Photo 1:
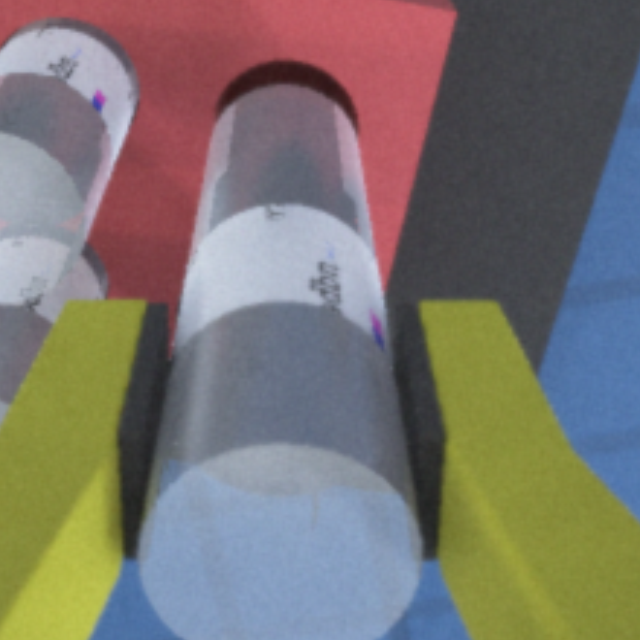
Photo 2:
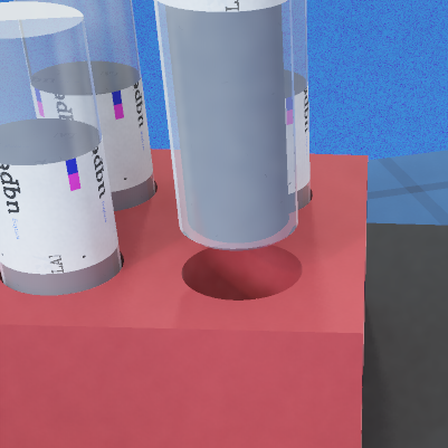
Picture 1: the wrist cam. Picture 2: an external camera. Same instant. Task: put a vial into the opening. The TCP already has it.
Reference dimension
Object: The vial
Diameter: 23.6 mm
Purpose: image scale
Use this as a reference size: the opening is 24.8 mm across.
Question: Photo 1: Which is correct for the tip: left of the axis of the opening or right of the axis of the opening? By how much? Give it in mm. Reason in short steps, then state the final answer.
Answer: Tip at (283, 152), opening at (285, 130)
Gap along the axis ≈ 9.8 mm
Pushed straight in, it lands at (283, 130)
Its miss has a component of 1.1 px left
Scale that way ≈ 5.97 px/mm
Offset = 1.1 / 5.97 = 0.2 mm
So: 0.2 mm left
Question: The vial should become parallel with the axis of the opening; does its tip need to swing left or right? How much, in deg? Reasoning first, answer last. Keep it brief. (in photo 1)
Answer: Tip at (283, 152)
50 mm back along its center line: (282, 318)
If it were straight, that would be at (283, 317)
The difference has a component of 1.3 px left
At about 8.62 px/mm, that's 1.3 / 8.62 = 0.2 mm
Its back end leans asin(0.2 / 50) = 0° that way
So: 0 deg
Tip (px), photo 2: (239, 226)
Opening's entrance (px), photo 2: (242, 269)
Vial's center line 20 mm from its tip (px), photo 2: (232, 129)
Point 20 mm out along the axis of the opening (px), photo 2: (236, 178)
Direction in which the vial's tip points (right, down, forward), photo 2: [-0.04, 0.80, 0.60]
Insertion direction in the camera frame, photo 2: [-0.04, 0.80, 0.60]
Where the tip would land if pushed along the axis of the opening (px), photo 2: (242, 269)
